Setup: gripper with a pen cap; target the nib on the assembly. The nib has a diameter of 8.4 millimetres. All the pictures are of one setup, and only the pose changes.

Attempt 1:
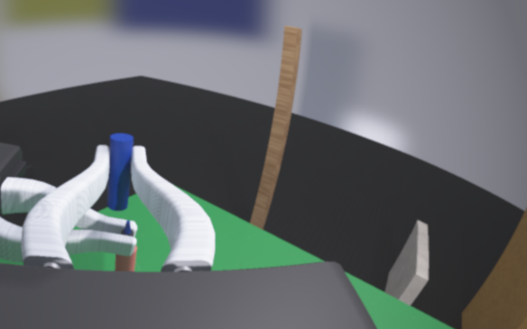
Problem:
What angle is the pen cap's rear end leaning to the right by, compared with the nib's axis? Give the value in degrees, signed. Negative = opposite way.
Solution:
+1
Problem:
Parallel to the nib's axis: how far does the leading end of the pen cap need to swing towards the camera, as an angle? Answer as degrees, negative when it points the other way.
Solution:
-2
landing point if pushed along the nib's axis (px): (116,221)

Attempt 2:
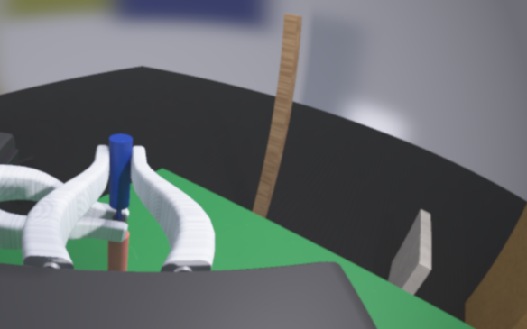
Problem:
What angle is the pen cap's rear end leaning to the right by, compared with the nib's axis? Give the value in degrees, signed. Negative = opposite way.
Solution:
0
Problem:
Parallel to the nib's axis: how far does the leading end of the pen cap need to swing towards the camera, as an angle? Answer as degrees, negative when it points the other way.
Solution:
0
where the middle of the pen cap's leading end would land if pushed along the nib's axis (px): (119,206)

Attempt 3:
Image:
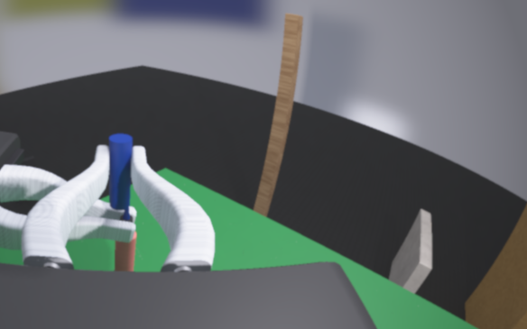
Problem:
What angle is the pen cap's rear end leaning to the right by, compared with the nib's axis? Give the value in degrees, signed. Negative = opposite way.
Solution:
-1
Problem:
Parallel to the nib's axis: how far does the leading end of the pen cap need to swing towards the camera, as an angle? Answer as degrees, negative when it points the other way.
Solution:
0
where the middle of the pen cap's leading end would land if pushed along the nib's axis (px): (119,207)

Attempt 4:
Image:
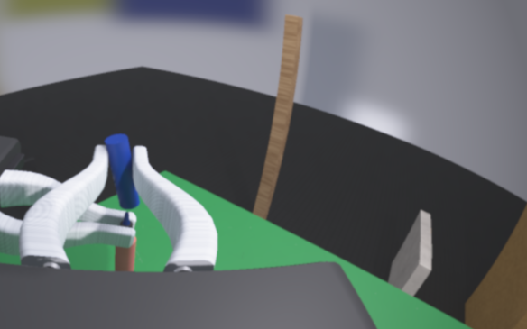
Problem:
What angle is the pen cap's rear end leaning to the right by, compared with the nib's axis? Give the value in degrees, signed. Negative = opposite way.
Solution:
-12
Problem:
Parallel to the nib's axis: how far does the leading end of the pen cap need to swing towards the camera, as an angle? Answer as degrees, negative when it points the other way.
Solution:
+2
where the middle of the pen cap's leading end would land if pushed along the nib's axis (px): (129,211)

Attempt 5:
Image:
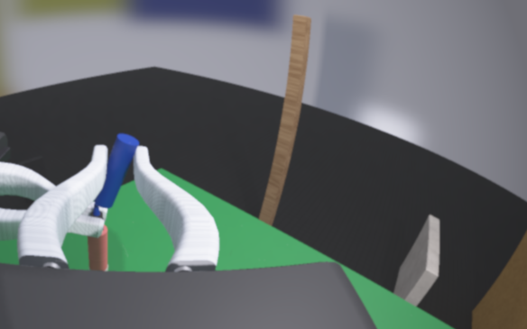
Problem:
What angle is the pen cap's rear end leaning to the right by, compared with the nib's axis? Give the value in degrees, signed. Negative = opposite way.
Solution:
+19
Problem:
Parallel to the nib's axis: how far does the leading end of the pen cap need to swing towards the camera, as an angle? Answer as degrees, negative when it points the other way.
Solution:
+1
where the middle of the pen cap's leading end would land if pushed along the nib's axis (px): (103,210)

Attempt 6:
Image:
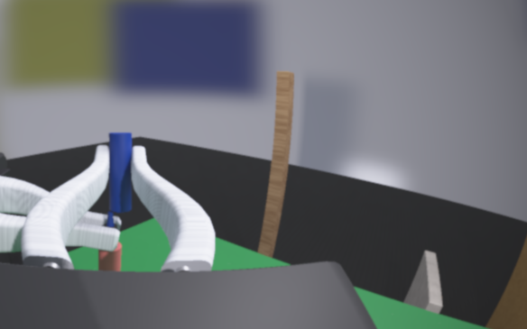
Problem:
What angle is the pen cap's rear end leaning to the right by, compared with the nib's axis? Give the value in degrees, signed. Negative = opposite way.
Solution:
-2
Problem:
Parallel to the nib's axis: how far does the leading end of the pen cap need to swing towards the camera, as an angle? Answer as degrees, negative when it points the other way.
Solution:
-5
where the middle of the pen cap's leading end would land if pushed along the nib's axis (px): (120,210)

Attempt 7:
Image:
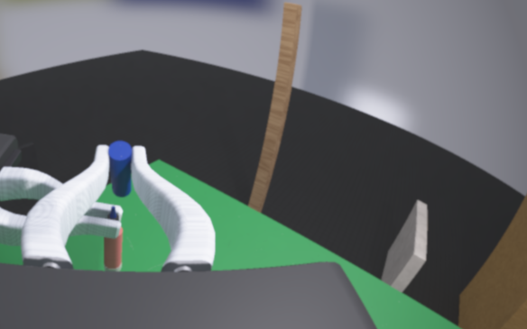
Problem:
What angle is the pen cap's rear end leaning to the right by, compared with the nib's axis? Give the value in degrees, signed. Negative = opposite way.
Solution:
-3
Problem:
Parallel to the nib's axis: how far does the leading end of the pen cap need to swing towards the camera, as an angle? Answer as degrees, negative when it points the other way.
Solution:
+26
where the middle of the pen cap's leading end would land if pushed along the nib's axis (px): (121,207)

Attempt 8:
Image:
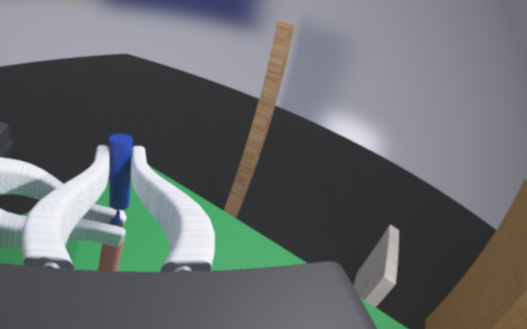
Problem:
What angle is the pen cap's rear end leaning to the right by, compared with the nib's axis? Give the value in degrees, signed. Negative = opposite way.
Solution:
-7
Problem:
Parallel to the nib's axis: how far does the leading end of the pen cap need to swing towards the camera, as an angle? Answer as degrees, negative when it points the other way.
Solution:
-2
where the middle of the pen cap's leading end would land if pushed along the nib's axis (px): (118,209)
